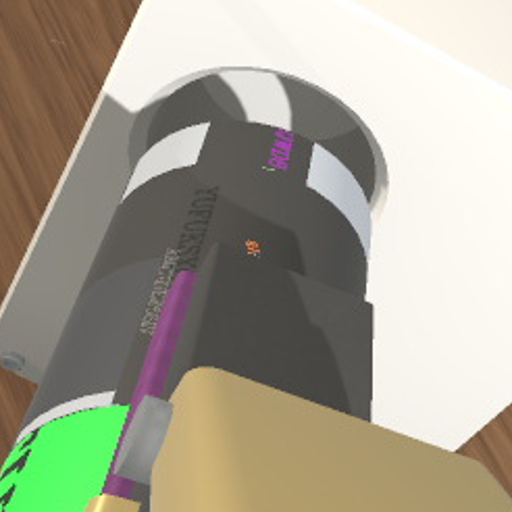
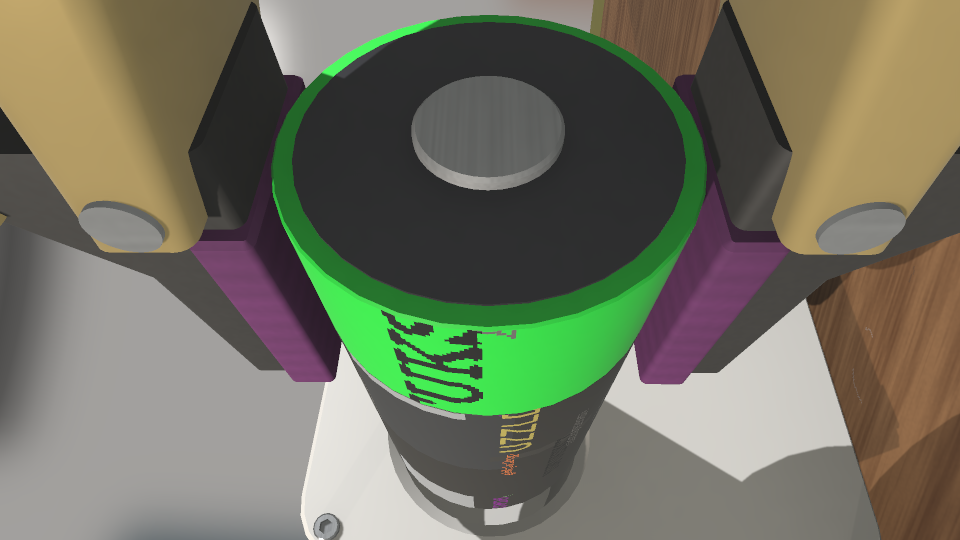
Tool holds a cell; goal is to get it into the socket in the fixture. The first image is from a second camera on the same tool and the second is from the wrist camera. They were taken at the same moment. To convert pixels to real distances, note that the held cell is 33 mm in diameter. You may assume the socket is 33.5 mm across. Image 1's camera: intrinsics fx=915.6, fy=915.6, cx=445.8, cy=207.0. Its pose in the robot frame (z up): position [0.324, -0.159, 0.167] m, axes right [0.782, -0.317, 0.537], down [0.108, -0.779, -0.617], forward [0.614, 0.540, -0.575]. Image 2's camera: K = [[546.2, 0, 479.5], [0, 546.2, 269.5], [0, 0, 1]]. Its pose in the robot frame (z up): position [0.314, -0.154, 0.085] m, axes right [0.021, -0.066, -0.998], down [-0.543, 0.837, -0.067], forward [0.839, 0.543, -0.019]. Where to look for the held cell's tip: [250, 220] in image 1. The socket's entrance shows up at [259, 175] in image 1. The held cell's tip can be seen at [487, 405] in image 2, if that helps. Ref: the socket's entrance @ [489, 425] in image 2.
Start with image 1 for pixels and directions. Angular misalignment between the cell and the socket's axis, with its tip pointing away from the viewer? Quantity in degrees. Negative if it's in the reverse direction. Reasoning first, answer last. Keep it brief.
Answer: If it were straight, the cell would be seen about 45° from end-on
It's seen about 41° from end-on
Its rear end leans 45 - 41 = 4° toward the viewer, so its tip points away from the viewer
So: 4
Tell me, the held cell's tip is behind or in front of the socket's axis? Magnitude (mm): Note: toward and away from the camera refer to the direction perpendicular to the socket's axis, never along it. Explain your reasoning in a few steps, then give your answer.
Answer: Image 1: tip at [250, 220], socket at [259, 175]
Image 2: tip at [487, 405], socket at [489, 425]
Let g be the gap along the axis, d the offset away from image 1's camera, and s the offset to the right in image 1
s ≈ 0.5 mm
In image 1 it looks 6.2 mm out along the axis: 0.67 g + 0.75 d = 6.2
In image 2 it looks -1.1 mm across the axis (right is positive): 0.92 d - 0.39 s = -1.1
Solving: g = 10.4 mm, d = -1.0 mm
So: 1.0 mm in front
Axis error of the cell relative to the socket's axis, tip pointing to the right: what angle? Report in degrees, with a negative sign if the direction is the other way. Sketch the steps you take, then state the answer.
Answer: Tip at [250, 220]
10 mm back along its center line: [237, 270]
If it were straight, that would be at [235, 273]
The difference has a component of 1.6 px to the right
At about 8.0 px/mm, that's 1.6 / 8.0 = 0.2 mm
Its rear end leans asin(0.2 / 10) = 1° that way, so its tip points to the left
So: -1
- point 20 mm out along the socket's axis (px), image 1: [230, 275]
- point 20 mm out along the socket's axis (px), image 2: [498, 386]
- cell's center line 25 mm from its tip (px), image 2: [487, 341]
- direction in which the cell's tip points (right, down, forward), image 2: [0.01, 0.55, 0.84]
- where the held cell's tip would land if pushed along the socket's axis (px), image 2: [483, 423]
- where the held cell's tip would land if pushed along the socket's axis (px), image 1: [264, 171]
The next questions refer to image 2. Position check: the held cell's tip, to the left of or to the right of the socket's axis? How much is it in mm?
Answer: 1.1 mm left
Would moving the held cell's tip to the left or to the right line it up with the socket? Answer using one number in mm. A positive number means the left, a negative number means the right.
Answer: -1.1
